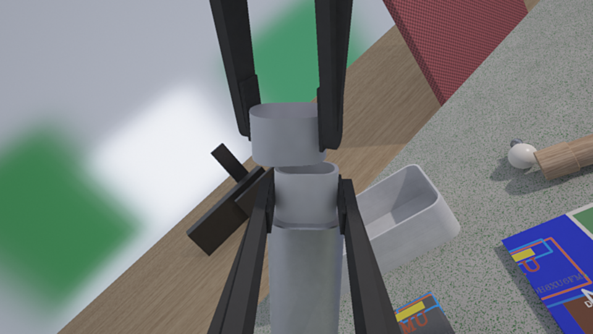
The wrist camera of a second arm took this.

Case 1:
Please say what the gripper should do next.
Swing the gripped cover's back end 6° farther from the camera, pivoting on its leading end. Roll it 8° clockwise, as seen from its back end. Shift the gripped cover 7.4 mm right and 4.3 mm closer to the camera. Then guide it straight on.

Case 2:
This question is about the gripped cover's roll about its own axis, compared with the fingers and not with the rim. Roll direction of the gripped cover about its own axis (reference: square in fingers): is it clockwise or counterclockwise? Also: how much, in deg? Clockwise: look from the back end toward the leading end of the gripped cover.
counterclockwise, 31°

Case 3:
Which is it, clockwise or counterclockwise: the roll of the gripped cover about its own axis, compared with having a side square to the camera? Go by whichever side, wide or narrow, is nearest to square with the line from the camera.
counterclockwise

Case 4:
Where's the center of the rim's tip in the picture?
x=306, y=167

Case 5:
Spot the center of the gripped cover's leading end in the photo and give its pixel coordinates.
x=289, y=155

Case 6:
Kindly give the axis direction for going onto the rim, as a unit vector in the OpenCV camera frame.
[0.00, 0.93, 0.36]

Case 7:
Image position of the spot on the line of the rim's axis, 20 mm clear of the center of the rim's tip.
x=307, y=121

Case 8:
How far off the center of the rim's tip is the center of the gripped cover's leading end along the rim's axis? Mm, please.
3.8 mm

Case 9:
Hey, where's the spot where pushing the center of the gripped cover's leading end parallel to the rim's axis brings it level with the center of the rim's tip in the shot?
x=289, y=163

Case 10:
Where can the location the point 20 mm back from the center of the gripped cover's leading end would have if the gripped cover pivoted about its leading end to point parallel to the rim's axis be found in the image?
x=289, y=109
